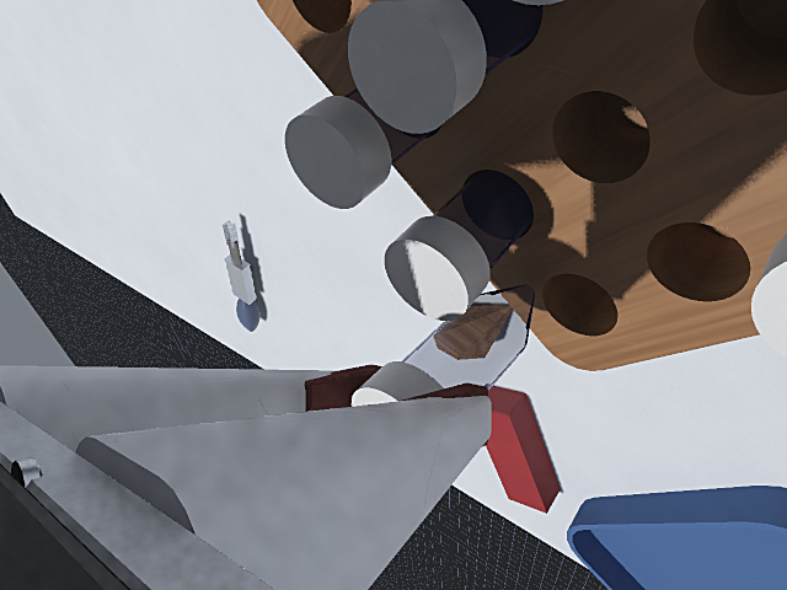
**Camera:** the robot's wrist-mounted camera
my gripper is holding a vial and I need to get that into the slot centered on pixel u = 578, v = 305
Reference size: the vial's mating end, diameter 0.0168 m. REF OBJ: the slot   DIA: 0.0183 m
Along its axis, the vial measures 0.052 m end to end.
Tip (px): [527, 292]
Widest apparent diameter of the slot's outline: 81 px
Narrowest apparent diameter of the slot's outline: 54 px
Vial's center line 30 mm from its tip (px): [456, 364]
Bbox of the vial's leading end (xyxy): [519, 284, 535, 299]
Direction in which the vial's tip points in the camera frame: [0.62, -0.51, 0.59]
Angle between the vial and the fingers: 27 degrees
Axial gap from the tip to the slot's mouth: 2.2 mm
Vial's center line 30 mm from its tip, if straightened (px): [461, 376]
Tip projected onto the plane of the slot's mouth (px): [531, 286]

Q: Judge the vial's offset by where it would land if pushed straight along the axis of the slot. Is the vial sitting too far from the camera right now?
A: Yes

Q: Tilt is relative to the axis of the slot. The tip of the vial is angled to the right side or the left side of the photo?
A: It is angled to the right side.

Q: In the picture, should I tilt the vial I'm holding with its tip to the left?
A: Yes

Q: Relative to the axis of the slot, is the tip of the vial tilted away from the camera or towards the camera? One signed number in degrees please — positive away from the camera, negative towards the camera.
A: 5

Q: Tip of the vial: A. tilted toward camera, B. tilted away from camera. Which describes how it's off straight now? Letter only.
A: B
